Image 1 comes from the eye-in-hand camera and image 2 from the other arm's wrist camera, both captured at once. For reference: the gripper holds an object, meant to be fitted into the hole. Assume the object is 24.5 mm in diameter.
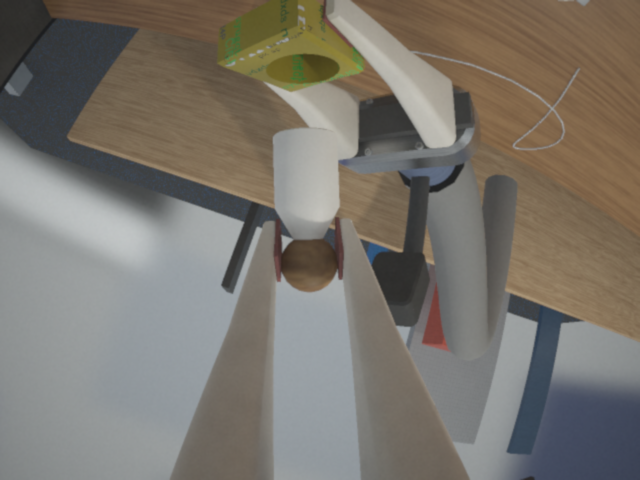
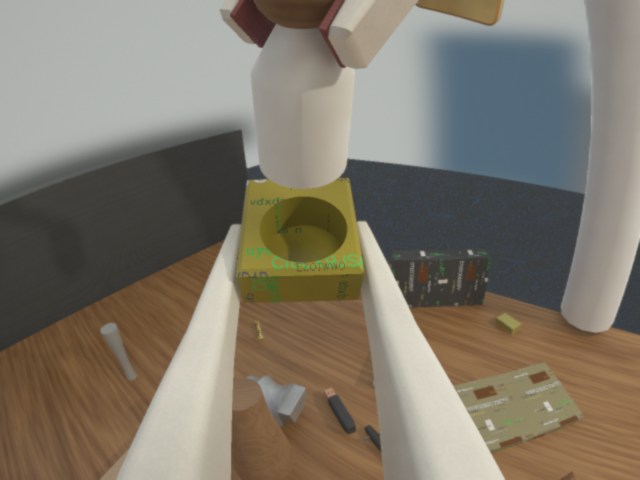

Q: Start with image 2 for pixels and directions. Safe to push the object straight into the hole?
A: Yes. It's lined up and straight, so push it straight in.
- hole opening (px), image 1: [302, 70]
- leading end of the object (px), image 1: [304, 135]
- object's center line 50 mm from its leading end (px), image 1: [309, 265]
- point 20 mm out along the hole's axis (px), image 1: [304, 115]
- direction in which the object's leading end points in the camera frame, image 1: [-0.03, -1.00, -0.05]
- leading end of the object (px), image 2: [302, 161]
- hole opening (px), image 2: [303, 226]
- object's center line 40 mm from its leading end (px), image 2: [302, 21]
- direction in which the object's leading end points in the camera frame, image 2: [-0.02, 0.63, 0.78]
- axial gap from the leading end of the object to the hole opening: 28 mm
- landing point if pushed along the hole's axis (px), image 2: [303, 226]
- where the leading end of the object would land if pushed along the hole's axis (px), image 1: [302, 70]
